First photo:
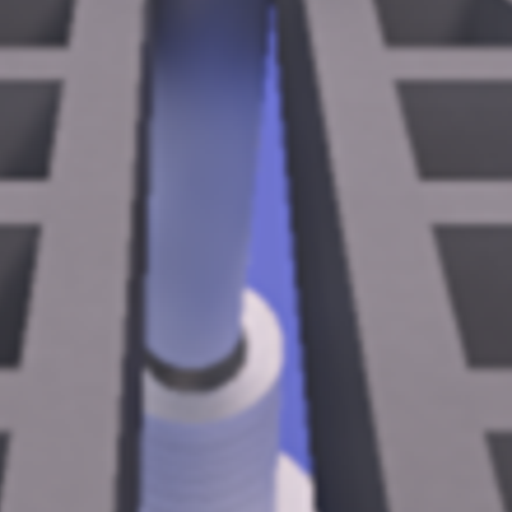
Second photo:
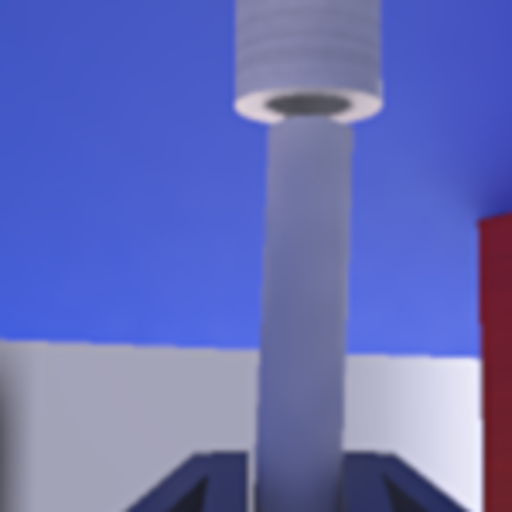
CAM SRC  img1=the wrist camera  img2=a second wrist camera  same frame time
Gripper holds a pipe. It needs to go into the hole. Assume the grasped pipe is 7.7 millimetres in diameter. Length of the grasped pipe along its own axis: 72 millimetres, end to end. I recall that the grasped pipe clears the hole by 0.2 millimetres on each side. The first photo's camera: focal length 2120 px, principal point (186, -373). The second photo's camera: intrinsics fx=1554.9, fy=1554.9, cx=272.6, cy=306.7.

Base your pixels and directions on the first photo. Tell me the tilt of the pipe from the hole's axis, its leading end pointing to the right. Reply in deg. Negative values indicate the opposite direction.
-2

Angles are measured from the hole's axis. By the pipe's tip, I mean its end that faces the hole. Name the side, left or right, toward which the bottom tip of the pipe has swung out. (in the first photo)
left

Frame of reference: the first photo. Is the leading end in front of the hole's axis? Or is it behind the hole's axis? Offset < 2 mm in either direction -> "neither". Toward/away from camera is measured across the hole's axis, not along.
neither

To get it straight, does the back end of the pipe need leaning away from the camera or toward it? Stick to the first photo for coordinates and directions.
Away from the camera

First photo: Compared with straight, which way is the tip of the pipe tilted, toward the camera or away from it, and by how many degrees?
Away from the camera, 5°
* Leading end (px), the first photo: (190, 321)
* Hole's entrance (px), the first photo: (193, 345)
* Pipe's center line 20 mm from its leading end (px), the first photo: (202, 153)
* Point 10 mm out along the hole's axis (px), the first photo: (193, 256)
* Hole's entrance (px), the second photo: (308, 106)
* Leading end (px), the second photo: (310, 130)
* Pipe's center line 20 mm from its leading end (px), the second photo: (302, 344)
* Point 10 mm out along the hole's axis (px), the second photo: (308, 214)
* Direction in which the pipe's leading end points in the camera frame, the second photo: [0.04, -0.98, 0.22]
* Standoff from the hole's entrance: 2.1 mm
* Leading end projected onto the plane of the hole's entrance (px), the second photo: (310, 108)
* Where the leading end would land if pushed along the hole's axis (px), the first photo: (190, 339)

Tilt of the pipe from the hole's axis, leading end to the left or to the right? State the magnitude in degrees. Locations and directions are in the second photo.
Right, 2 deg

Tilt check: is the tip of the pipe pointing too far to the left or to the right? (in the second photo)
right
